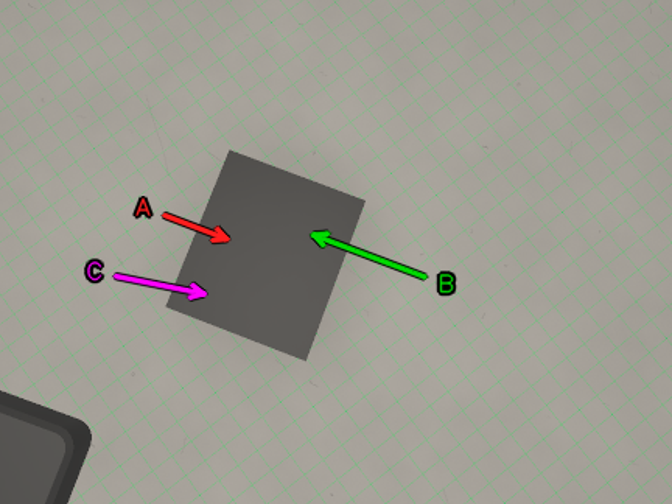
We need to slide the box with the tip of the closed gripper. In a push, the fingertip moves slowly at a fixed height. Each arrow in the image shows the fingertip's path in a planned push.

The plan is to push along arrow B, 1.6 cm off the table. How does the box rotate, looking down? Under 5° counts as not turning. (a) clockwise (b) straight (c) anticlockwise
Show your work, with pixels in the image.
The push goes from (424, 276) to (313, 235).
In the image, it goes mostly left.
The center of mass is at (267, 256).
The push's line passes above the center of mass.
Pushing left, above the center of mass, turns it counterclockwise.
Answer: c
